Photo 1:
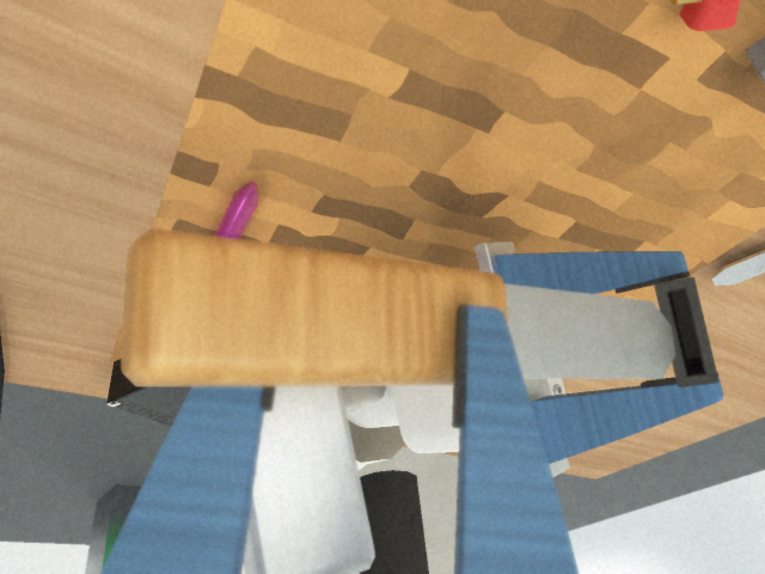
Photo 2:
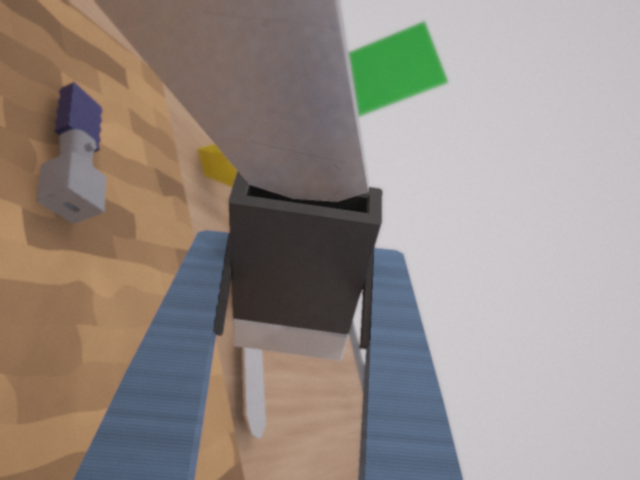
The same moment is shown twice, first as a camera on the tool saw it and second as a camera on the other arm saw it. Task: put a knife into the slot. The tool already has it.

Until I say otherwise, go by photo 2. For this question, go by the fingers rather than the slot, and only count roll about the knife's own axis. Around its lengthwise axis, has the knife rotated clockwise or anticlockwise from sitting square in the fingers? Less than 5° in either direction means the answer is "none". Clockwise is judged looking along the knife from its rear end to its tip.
anticlockwise

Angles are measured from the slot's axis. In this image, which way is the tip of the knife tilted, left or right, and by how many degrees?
Right, 11.7 degrees
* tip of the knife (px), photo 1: (672, 341)
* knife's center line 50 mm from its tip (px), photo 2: (228, 26)
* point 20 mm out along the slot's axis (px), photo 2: (319, 107)
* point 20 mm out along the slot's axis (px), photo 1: (686, 338)
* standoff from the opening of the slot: 3.1 mm
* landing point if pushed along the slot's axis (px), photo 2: (313, 209)

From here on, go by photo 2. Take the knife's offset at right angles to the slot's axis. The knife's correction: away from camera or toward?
Away from the camera.

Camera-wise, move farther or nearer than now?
Farther
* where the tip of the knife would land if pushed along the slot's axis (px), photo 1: (672, 340)
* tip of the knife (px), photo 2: (315, 198)
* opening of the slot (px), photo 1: (685, 332)
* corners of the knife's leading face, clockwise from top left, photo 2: (293, 194), (337, 197), (337, 201), (293, 198)
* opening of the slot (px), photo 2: (308, 195)
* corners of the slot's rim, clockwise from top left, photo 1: (667, 292), (684, 289), (704, 373), (687, 375)

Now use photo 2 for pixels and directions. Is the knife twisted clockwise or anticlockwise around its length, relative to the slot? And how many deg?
clockwise, 1.9°

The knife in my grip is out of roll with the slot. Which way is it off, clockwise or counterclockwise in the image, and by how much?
Clockwise, by 1.9°.
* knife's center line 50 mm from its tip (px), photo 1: (544, 332)

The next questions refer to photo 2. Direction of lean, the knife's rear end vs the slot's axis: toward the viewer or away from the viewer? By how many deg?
toward, 29.7°

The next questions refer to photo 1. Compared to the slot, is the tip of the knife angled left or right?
Right.

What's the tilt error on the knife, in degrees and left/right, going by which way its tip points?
31.2° right

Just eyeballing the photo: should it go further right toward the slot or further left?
It should go further right.

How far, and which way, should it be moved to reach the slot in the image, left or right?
3.4 mm right
